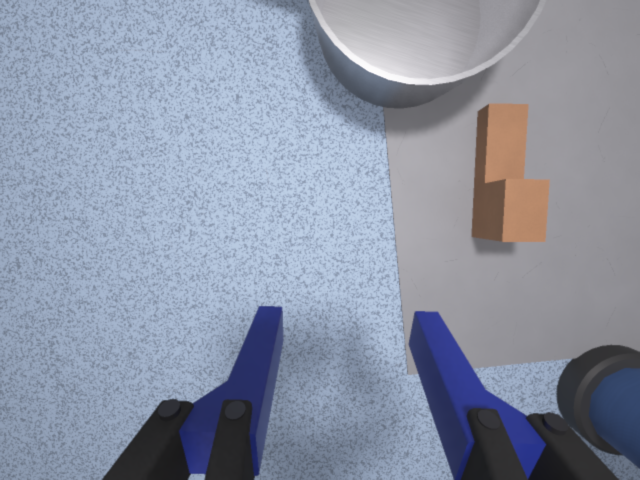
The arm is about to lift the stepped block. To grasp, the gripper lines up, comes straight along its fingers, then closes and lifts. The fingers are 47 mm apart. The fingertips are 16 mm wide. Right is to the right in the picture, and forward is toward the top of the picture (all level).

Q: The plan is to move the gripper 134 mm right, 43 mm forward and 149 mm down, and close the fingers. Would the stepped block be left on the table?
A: No.
